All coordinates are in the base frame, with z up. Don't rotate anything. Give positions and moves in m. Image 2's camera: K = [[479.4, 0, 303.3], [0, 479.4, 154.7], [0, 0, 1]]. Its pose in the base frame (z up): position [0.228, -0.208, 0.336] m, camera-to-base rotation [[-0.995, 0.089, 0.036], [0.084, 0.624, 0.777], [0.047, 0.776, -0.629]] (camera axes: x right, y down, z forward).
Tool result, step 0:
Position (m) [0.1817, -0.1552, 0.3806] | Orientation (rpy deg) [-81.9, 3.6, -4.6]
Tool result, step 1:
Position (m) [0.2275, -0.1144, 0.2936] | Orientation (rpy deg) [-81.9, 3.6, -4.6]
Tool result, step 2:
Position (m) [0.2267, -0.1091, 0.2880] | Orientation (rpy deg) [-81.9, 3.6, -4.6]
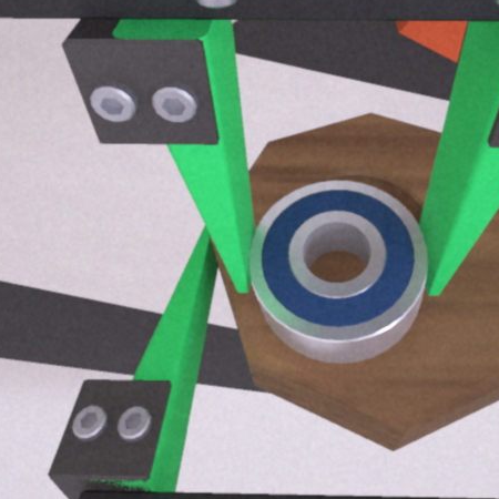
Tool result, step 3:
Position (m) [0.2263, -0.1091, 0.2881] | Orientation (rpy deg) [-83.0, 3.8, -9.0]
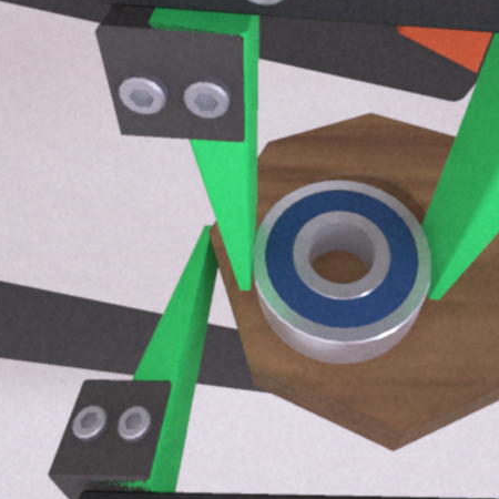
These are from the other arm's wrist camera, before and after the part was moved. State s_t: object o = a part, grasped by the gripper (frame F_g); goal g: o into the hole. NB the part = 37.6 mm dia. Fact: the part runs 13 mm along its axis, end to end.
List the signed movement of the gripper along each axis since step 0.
[0.0446, 0.0461, -0.0925]
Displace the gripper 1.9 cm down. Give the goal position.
[0.2263, -0.1091, 0.2691]
